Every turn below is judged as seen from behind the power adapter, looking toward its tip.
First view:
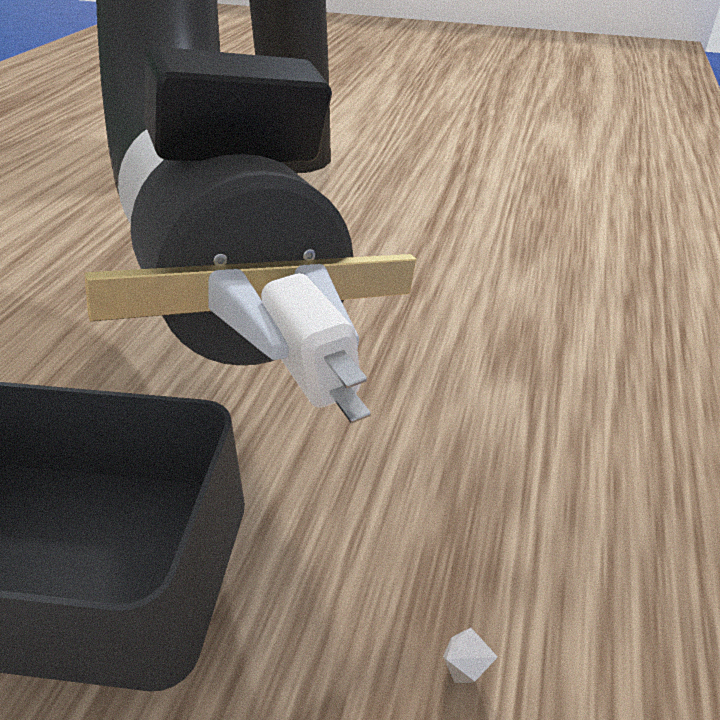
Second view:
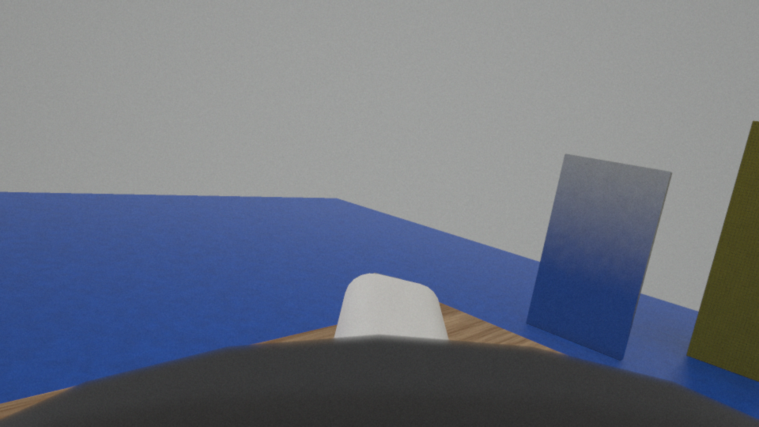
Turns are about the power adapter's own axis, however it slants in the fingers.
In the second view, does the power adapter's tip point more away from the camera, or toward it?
Away

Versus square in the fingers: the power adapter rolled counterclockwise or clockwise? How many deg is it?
Clockwise, 14°
